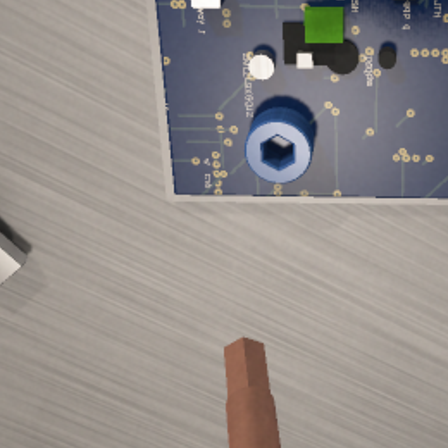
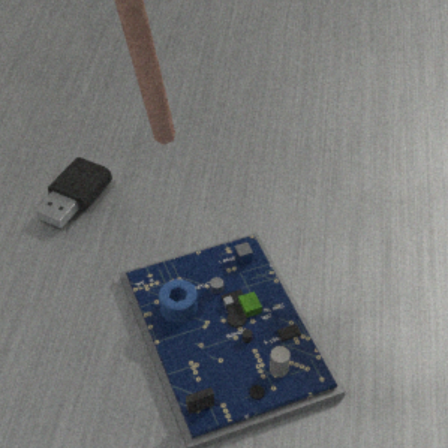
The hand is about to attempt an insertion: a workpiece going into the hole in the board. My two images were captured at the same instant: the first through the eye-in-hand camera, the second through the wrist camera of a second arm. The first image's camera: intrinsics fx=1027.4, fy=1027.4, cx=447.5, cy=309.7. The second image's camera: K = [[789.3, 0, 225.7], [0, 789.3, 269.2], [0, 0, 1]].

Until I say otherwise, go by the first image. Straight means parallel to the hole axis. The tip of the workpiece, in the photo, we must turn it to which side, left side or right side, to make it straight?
right
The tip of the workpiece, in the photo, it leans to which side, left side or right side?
left
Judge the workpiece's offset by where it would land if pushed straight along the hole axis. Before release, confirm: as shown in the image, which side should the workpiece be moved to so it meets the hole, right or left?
Left
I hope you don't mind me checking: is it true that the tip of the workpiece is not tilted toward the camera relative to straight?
No
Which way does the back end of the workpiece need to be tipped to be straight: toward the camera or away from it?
The back end needs to be tipped toward the camera.
